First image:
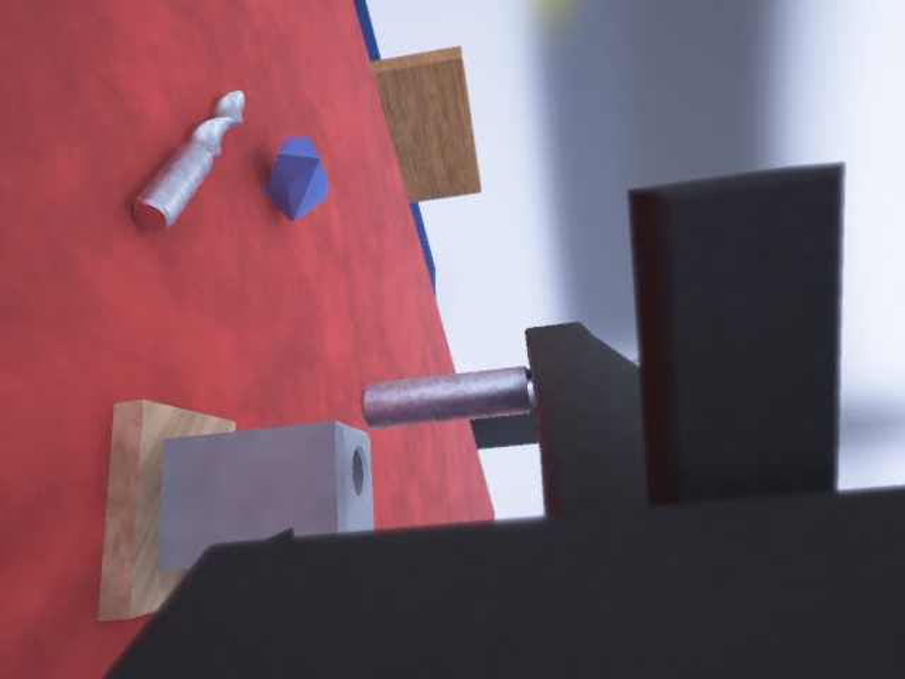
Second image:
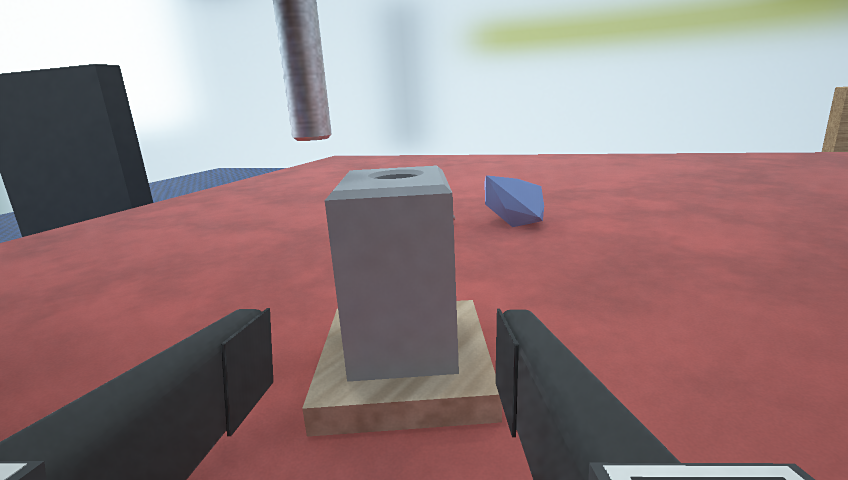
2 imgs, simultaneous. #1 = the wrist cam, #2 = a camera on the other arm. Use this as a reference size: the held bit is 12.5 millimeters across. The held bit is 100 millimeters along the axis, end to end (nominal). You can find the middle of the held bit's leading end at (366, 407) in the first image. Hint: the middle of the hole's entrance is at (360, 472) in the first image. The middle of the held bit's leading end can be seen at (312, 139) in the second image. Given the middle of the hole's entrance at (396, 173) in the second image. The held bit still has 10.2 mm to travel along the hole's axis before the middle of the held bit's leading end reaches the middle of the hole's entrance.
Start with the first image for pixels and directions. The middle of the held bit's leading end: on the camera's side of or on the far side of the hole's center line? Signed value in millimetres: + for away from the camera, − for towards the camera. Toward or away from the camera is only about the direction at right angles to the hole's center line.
-24.7

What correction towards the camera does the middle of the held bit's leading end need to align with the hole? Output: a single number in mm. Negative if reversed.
-24.7

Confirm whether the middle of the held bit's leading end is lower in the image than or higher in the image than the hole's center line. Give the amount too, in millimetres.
Higher, 18.4 mm

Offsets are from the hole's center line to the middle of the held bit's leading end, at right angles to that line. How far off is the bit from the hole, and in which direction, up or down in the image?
18.4 mm up

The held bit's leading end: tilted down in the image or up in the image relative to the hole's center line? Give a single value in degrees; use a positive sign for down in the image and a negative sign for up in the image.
0.0

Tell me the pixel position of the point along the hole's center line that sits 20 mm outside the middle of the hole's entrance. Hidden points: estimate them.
(423, 466)

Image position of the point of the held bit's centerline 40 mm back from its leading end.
(513, 390)

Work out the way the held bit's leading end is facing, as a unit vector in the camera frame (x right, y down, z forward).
[-0.99, 0.12, 0.11]

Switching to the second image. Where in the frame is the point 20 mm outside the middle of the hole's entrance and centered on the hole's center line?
(390, 103)

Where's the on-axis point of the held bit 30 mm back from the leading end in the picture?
(299, 38)

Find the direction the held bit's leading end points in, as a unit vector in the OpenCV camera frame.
[0.05, 0.95, 0.30]

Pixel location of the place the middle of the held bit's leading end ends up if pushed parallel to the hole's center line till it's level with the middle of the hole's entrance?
(316, 170)

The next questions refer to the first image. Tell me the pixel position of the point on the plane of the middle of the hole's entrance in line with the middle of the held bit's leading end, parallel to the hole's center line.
(330, 411)
